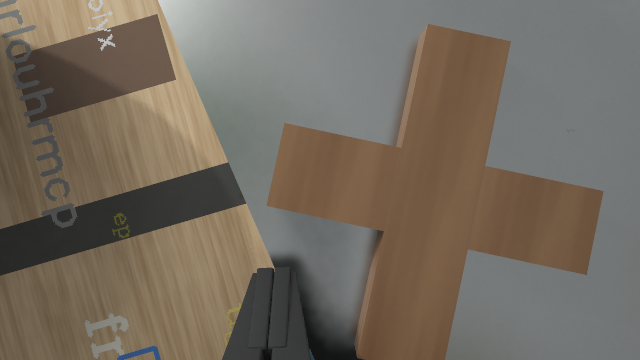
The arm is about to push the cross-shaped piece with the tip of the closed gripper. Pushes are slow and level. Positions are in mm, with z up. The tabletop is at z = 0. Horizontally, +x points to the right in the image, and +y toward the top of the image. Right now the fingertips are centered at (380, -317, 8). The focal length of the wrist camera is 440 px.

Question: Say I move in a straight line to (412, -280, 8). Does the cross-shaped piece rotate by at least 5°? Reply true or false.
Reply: true
